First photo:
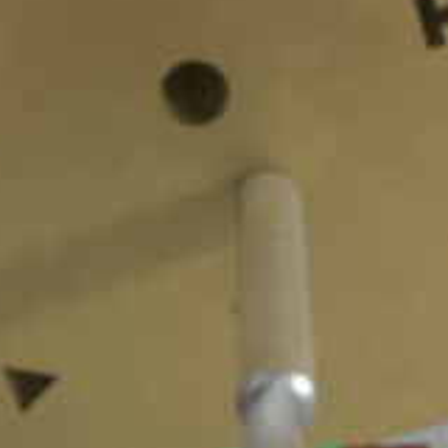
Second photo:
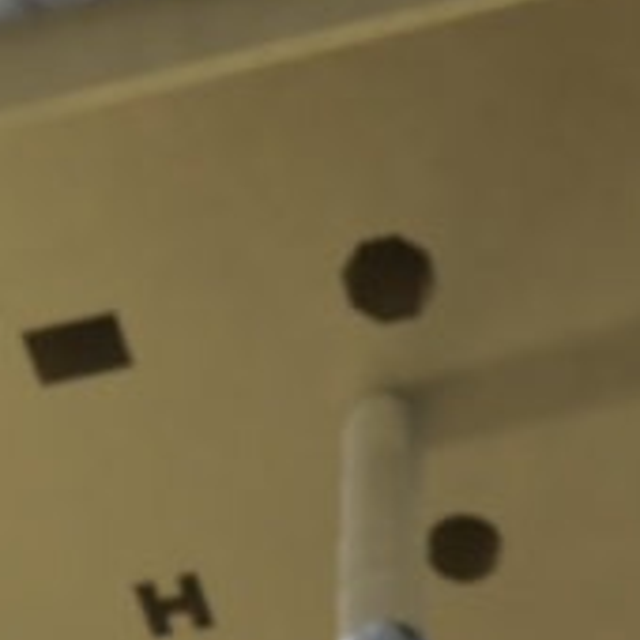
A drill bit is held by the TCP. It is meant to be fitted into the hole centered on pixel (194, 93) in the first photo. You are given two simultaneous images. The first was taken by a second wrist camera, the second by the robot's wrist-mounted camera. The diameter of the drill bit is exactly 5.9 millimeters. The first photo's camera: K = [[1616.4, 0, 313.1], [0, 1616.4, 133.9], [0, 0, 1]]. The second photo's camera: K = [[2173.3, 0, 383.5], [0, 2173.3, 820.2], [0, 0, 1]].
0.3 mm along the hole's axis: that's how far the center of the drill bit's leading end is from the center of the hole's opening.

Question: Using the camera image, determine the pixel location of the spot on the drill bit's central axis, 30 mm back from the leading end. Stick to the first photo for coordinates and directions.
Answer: (275, 373)

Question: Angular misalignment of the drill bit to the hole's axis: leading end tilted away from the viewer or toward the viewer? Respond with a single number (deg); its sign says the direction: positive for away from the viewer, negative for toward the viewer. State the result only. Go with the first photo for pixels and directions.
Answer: -3

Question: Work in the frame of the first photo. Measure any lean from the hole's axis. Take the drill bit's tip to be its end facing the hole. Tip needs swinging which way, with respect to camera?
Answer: Away from the camera.

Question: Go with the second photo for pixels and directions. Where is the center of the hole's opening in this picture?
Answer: (463, 548)

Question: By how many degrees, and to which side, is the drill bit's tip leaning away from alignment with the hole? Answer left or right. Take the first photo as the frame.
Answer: 4 degrees, right

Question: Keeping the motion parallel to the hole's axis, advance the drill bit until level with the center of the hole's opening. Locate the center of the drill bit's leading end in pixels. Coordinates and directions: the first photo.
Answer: (267, 197)

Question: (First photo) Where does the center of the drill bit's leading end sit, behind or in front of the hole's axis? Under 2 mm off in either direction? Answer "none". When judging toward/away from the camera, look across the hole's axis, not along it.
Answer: Behind

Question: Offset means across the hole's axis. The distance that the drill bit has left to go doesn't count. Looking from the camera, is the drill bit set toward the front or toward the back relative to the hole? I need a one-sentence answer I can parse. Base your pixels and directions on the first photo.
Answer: It is set toward the back.

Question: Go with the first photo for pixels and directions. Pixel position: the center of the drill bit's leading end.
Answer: (268, 198)

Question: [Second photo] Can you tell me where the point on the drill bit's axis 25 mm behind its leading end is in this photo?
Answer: (384, 588)

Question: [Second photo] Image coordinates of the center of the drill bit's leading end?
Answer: (384, 428)

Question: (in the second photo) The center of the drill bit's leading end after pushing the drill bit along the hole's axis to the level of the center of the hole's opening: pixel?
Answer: (384, 426)

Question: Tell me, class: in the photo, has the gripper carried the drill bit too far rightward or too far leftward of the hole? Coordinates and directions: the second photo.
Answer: It has carried it too far leftward.

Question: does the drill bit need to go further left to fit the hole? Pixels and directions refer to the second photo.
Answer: no

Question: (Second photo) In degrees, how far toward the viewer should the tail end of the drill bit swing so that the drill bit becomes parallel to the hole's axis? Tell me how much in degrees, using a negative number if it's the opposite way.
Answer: -4
